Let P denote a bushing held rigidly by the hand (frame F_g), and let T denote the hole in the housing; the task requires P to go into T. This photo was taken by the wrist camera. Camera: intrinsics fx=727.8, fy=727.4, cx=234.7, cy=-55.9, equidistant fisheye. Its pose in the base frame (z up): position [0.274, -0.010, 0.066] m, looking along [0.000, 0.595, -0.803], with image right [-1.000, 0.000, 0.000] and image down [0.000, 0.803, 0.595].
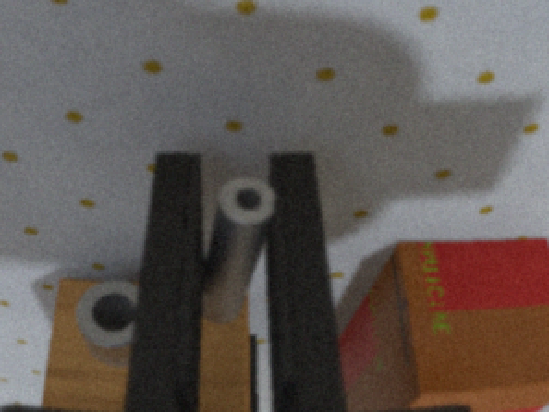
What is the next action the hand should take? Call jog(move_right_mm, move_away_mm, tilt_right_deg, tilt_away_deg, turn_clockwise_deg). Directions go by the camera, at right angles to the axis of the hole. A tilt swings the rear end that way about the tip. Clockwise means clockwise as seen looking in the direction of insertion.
jog(-17.1, 5.5, -7, 2, 0)

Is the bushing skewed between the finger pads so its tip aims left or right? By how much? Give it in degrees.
left, 7°

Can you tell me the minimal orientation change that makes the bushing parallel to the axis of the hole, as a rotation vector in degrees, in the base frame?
[0, 0, 7]

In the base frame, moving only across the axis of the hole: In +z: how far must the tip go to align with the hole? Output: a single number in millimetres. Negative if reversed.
-1.7

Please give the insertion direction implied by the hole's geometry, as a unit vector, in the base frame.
[0.00, 1.00, 0.00]

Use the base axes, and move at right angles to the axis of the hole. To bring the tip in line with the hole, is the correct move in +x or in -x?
+x
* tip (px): (219, 303)
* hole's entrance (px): (113, 312)
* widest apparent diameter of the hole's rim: 44 px
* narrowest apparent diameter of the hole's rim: 38 px
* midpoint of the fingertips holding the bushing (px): (235, 211)
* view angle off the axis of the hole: 26°
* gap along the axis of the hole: 8.2 mm
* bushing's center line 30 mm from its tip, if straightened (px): (215, 202)
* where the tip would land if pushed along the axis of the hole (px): (220, 324)
